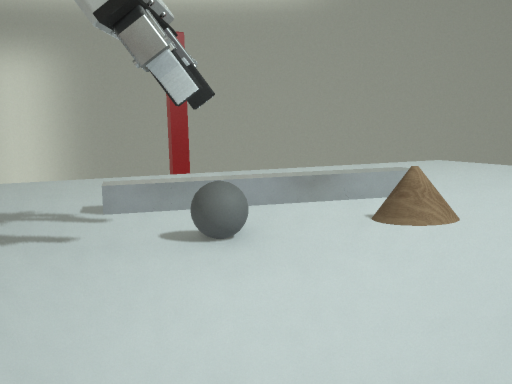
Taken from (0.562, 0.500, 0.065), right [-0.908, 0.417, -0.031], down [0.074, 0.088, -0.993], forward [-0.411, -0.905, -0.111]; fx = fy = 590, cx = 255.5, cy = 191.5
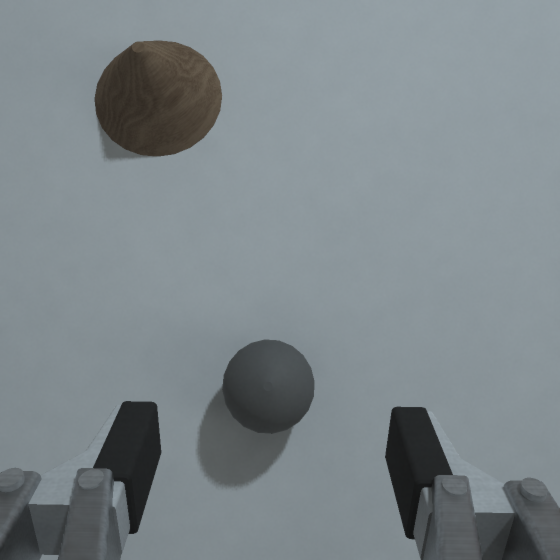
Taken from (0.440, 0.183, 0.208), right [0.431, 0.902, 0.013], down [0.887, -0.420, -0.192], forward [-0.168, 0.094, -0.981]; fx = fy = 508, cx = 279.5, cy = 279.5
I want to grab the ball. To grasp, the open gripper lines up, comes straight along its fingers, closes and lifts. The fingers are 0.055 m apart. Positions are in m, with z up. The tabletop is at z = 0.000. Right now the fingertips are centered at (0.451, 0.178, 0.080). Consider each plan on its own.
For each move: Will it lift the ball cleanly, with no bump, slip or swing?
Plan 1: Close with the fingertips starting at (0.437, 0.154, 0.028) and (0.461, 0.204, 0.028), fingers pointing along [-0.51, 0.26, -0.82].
No.
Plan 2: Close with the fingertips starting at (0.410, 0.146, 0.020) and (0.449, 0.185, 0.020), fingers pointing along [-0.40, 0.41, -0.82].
No.
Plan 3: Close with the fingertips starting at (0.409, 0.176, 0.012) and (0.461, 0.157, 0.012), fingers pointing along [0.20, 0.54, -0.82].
No.
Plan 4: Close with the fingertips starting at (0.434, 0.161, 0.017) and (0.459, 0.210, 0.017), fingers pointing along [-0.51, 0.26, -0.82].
Yes.
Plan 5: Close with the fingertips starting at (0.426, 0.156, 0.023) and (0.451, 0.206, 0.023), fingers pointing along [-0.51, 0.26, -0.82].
Yes.
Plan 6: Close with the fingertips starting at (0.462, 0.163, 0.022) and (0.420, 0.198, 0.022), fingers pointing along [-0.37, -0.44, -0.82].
Yes.
